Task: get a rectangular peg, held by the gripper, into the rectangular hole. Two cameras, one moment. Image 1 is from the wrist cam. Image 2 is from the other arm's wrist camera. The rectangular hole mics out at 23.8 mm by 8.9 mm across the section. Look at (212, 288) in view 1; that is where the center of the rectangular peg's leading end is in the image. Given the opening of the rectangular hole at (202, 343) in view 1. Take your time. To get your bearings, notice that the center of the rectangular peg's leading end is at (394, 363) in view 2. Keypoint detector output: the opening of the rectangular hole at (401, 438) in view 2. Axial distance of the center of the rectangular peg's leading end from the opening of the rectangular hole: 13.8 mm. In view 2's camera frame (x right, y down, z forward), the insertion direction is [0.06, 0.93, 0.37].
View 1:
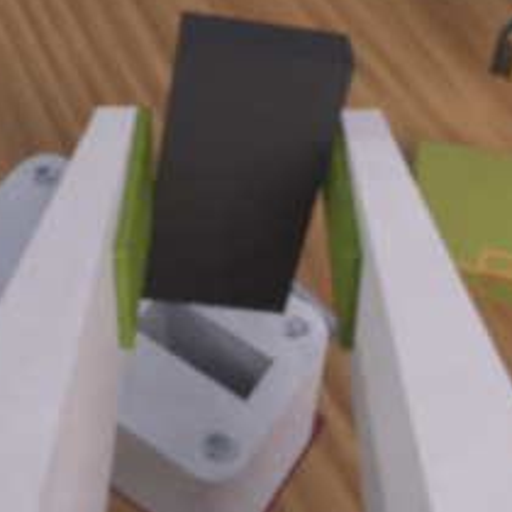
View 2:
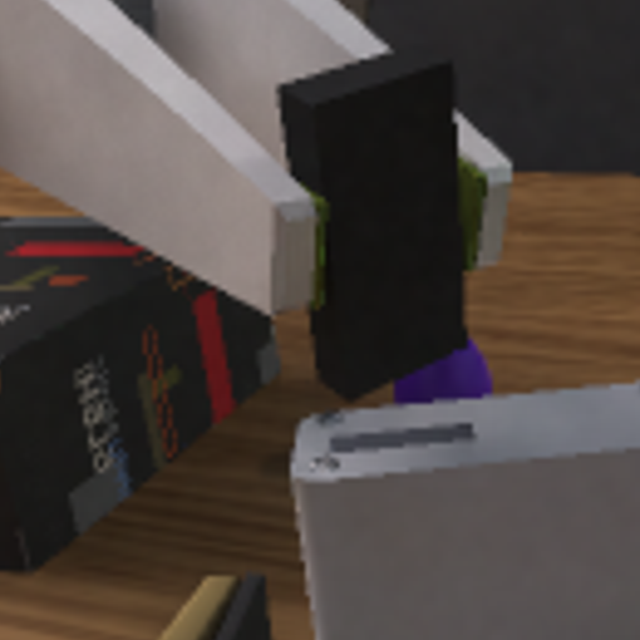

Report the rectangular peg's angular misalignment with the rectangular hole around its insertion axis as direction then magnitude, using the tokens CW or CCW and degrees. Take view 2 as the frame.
CCW 34

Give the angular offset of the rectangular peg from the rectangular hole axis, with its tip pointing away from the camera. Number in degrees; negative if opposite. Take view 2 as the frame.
+19

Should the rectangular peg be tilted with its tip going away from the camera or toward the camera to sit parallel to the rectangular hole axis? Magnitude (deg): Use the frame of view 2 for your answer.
19° toward

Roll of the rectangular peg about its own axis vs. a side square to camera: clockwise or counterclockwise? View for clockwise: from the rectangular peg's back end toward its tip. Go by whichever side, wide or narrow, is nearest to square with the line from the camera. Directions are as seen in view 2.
counterclockwise

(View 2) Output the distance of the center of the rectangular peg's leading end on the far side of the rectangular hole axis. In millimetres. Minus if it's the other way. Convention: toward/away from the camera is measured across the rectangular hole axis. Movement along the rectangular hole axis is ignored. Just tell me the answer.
-3.6

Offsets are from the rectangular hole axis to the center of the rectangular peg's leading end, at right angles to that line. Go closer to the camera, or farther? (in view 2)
Farther.

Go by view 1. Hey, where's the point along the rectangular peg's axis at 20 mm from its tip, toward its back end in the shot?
(233, 193)

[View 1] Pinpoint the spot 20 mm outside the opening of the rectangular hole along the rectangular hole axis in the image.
(199, 286)

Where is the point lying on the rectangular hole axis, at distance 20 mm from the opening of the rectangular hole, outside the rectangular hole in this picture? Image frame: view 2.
(388, 319)

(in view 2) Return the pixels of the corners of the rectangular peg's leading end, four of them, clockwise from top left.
(317, 380), (435, 326), (467, 347), (348, 403)

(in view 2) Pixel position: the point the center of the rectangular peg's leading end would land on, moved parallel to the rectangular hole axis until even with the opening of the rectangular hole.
(403, 445)

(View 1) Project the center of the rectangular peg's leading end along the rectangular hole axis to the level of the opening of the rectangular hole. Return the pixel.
(213, 327)

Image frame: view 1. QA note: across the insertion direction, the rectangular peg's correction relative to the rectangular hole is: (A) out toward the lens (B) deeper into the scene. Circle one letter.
A
